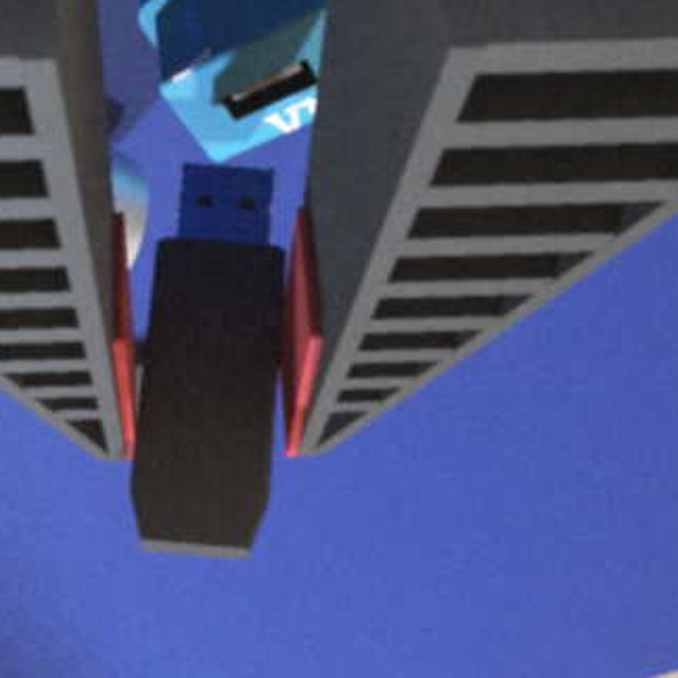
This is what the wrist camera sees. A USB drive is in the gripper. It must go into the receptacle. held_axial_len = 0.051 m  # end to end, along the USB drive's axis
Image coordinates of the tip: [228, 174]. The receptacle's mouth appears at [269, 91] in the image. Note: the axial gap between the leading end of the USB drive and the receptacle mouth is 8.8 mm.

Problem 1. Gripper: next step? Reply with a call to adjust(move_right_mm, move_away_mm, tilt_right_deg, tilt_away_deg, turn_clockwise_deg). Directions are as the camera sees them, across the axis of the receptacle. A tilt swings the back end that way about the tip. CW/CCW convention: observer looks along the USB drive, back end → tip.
adjust(6.7, -4.2, 10, -6, -28)

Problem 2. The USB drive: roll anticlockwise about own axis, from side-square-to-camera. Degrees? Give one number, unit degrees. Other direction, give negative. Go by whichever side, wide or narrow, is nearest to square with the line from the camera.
+1
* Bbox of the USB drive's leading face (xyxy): [182, 160, 275, 187]
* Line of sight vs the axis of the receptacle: 45 deg
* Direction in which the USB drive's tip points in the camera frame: [0.09, -0.96, 0.27]
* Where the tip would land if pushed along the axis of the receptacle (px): [222, 123]
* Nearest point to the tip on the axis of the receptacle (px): [276, 142]
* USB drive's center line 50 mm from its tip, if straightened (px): [269, 528]
